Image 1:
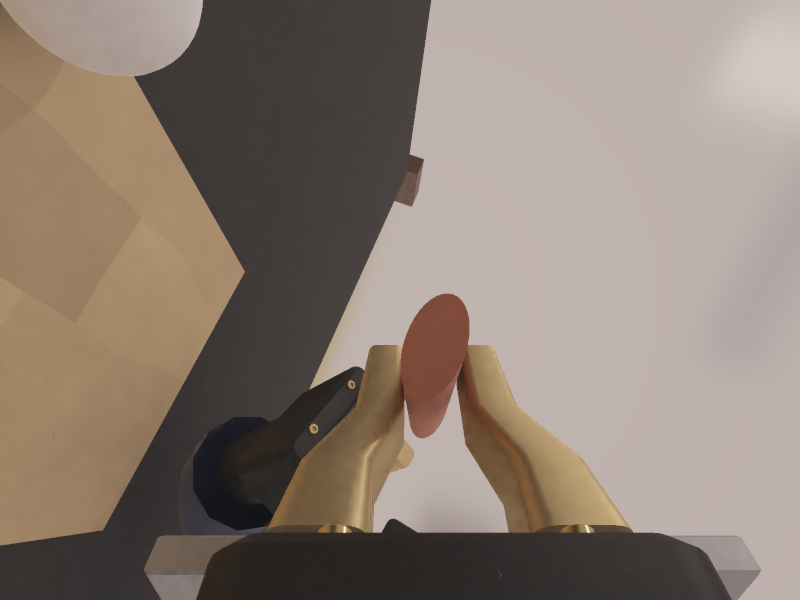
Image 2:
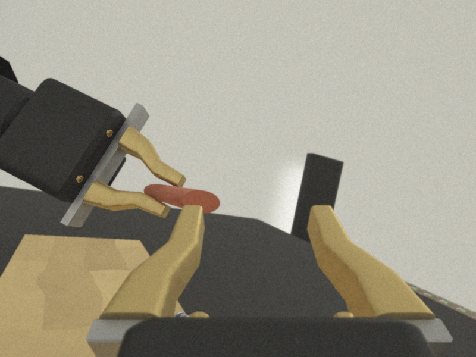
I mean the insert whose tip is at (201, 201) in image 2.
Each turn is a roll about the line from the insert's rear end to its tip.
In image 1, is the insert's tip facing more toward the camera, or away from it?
away

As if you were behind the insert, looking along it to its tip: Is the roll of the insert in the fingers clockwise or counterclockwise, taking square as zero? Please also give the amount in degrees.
20 deg clockwise

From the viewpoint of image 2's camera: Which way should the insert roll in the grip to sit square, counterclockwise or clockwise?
clockwise

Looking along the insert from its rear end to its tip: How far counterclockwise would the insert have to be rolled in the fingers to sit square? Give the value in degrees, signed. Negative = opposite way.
20

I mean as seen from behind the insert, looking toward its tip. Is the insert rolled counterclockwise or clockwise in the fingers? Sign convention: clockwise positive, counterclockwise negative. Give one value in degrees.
20
